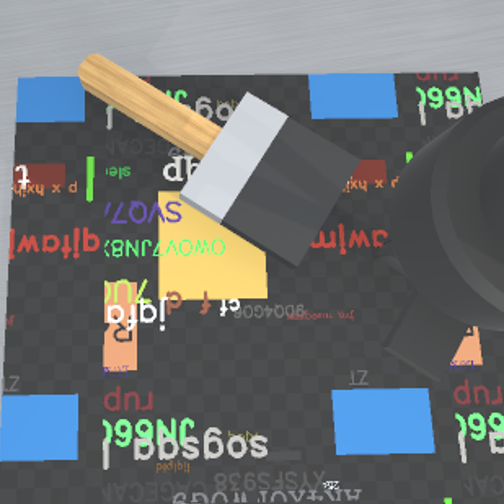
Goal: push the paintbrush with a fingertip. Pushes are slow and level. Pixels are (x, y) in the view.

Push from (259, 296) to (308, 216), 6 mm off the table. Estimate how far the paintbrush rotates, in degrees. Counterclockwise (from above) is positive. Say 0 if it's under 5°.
19
